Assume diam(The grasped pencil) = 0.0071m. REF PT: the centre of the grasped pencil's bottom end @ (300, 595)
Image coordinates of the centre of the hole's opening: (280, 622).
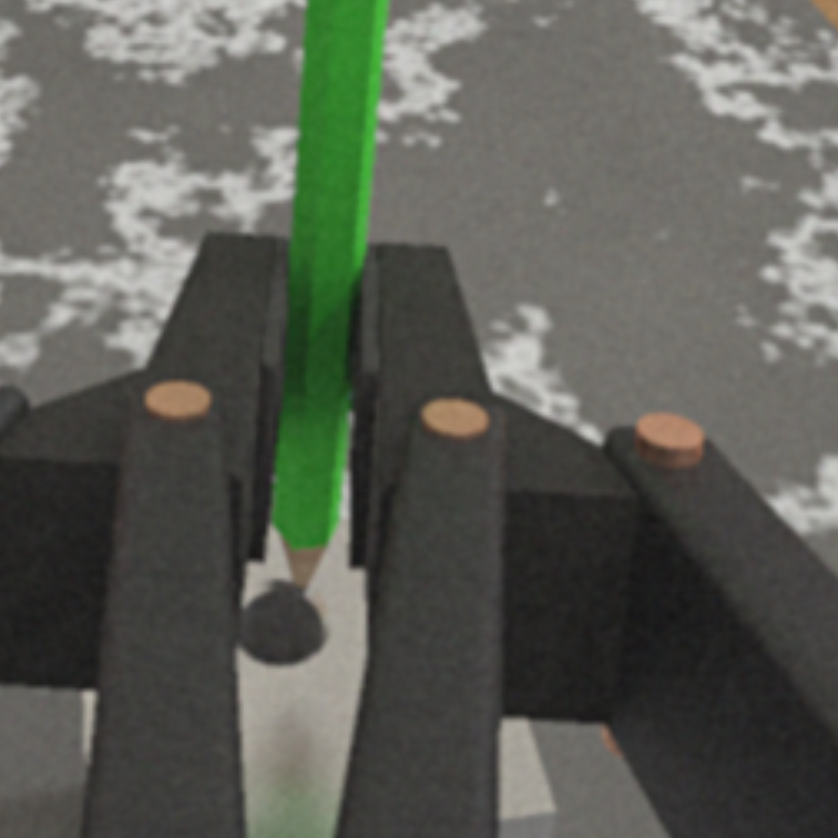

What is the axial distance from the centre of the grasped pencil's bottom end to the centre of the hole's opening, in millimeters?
9.6 mm
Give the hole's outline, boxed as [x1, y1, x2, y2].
[236, 585, 324, 660]
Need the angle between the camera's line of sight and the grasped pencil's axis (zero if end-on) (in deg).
39°
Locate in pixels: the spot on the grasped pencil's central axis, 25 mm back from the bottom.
(314, 422)
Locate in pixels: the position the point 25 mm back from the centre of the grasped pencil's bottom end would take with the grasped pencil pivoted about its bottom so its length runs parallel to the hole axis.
(310, 423)
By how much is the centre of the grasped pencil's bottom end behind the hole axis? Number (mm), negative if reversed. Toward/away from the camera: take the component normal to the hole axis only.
-4.1
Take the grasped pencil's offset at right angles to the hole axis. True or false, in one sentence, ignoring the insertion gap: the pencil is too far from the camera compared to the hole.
False, it is not too far from the camera.
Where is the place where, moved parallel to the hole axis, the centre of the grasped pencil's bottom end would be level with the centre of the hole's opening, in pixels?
(297, 655)
